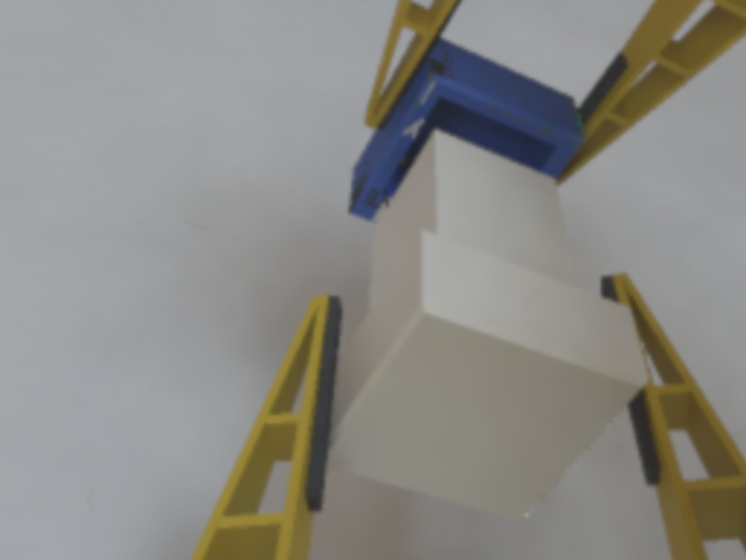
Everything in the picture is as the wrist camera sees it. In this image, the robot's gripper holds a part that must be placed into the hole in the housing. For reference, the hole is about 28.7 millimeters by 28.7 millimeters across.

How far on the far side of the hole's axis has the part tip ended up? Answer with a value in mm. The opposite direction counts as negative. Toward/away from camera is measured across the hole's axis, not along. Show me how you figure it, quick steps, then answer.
Tip at (464, 203), hole at (468, 170)
Gap along the axis ≈ 8.5 mm
Pushed straight in, it lands at (462, 179)
Its miss has a component of 8.0 px away from the camera
Scale that way ≈ 3.66 px/mm
Offset = 8.0 / 3.66 = 2.2 mm
So: 2.2
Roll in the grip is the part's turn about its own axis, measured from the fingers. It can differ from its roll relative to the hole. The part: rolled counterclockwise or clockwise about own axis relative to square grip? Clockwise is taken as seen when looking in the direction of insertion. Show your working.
Across its tip, its midline runs from (404, 180) to (521, 226)
Square in the fingers, that would run from (397, 208) to (530, 199)
So it's rolled about 31° clockwise
So: clockwise
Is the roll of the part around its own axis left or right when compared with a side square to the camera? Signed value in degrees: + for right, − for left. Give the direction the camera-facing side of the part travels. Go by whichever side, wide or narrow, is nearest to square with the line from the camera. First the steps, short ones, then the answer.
Across its tip, its midline runs from (404, 180) to (521, 226)
Square to the camera, that would run from (397, 208) to (530, 199)
So it's rolled about 31° right
So: 31
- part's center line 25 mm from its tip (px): (469, 287)
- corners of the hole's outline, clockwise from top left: (439, 95), (557, 146), (493, 238), (380, 194)
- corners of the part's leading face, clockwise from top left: (435, 129), (555, 179), (490, 270), (374, 227)
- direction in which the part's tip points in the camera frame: [-0.06, -0.53, 0.85]
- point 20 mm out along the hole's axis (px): (472, 230)
